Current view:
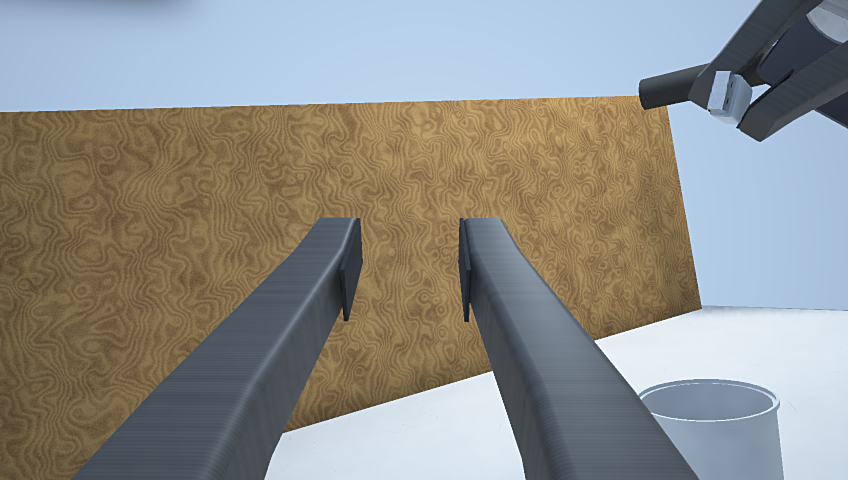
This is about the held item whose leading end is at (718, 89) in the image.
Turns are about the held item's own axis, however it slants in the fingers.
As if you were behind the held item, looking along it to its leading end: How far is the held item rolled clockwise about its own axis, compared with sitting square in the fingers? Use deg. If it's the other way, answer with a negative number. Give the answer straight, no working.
26
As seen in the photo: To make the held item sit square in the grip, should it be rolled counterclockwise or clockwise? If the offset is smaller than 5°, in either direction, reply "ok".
clockwise
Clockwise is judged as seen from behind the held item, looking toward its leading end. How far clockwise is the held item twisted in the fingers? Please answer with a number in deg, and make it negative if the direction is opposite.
26
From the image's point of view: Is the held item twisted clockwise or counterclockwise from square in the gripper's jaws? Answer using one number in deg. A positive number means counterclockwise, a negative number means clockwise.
26
